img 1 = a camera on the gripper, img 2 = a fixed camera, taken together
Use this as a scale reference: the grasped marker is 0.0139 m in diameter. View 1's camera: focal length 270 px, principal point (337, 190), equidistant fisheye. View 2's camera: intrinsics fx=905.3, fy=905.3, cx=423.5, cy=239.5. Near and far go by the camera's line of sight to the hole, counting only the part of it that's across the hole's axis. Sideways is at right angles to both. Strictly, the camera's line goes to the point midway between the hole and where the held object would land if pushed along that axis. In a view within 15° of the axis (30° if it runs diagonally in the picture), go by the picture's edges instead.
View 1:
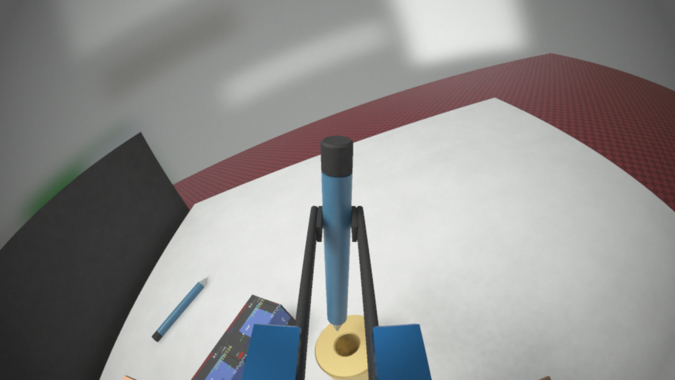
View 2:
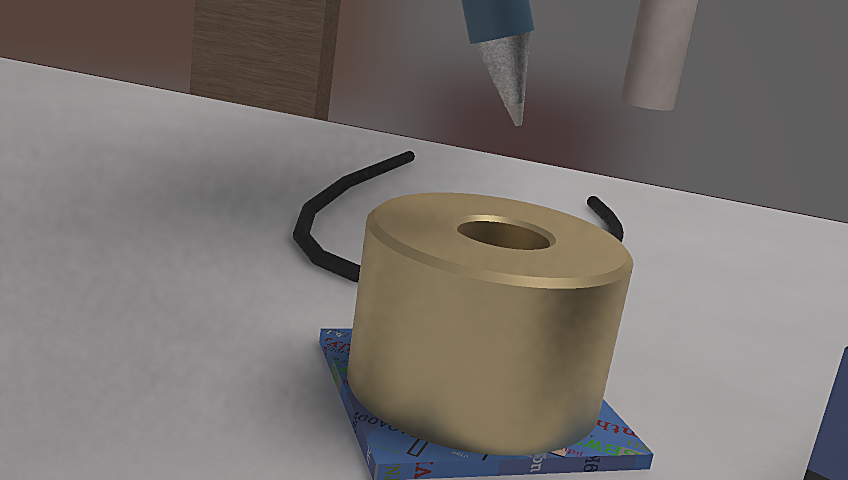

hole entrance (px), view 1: (346, 344)
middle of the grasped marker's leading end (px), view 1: (337, 330)
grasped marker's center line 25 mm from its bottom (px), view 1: (337, 312)
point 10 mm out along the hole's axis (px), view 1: (342, 339)
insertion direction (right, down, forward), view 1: [0.35, 0.80, 0.49]
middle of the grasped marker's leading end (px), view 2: (518, 125)
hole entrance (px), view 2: (504, 231)
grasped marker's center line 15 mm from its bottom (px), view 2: (505, 56)
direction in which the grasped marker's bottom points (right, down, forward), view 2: [0.21, 0.95, 0.24]
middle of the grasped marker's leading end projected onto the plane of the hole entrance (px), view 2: (499, 231)
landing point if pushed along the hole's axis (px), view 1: (347, 343)

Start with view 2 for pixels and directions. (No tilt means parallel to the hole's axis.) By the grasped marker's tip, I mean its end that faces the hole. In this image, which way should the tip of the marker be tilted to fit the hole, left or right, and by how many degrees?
Left, 20.5 degrees

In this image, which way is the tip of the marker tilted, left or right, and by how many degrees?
Right, 20.5 degrees

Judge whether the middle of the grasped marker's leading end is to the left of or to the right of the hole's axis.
left

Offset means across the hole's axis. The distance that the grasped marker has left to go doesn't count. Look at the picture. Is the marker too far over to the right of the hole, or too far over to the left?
left

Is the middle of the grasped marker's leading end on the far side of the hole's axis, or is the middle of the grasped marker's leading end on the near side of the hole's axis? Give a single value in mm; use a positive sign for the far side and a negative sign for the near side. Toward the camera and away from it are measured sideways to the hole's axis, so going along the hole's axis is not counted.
-1

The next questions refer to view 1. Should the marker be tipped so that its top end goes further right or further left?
left

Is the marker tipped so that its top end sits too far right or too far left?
right

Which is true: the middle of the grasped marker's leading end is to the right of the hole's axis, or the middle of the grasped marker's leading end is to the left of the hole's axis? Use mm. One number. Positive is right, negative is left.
1

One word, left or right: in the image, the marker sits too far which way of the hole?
right
